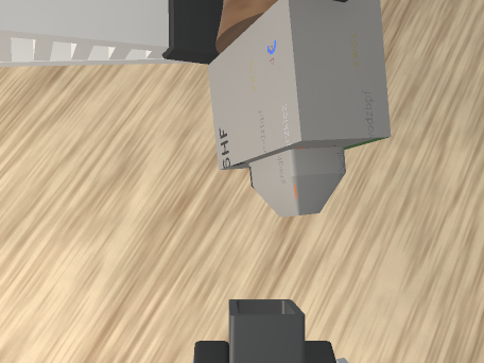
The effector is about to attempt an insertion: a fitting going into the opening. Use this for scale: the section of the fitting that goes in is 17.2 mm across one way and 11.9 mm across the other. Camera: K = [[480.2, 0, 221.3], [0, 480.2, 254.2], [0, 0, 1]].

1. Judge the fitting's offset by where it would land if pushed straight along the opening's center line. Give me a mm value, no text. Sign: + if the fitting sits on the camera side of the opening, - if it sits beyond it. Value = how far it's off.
12.5

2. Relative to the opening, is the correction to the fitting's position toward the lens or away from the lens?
Away from the lens

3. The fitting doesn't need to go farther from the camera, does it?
Yes, it does.

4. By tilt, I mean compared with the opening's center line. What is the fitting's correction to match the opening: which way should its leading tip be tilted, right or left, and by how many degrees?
Left, 6 degrees

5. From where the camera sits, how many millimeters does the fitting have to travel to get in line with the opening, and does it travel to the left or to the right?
7.3 mm, to the left
